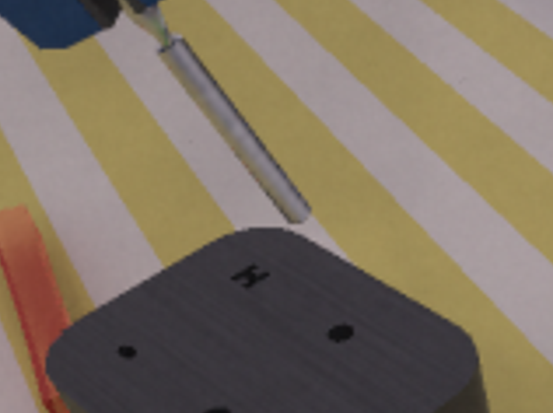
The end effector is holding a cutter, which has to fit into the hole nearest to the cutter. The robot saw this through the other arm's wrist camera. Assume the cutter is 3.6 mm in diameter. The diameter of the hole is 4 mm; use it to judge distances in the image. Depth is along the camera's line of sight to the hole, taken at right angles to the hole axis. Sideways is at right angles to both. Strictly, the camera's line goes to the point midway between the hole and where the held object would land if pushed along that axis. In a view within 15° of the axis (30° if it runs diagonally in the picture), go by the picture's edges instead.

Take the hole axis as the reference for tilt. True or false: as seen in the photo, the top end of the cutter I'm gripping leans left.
True

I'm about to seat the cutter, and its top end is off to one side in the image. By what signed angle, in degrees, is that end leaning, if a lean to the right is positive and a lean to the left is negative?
-19°

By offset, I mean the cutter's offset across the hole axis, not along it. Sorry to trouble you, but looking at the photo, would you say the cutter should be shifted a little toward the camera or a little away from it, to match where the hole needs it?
away
